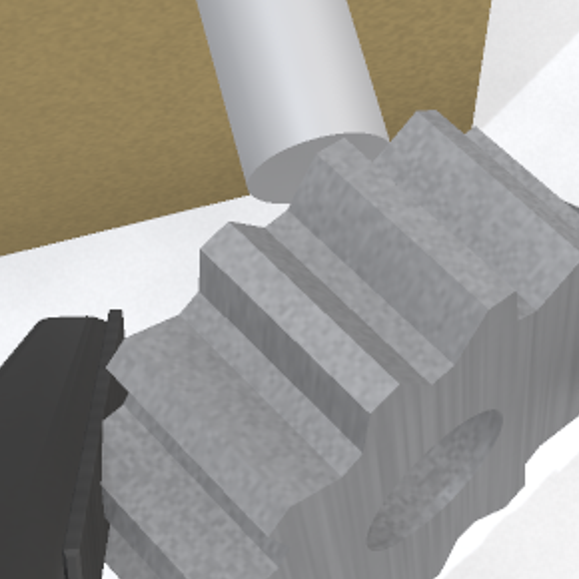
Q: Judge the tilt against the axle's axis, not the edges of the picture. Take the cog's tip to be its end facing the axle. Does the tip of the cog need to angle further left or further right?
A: Further right
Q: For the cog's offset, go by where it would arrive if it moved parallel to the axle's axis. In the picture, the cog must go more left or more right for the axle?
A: More right
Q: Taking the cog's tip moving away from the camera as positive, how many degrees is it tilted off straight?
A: 6°
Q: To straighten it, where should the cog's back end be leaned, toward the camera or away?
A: It should be leaned away from the camera.
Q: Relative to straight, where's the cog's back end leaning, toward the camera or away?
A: It's leaning toward the camera.
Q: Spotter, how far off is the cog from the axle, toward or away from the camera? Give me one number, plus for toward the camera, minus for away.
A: +8.6 mm
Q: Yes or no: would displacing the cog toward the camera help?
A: No
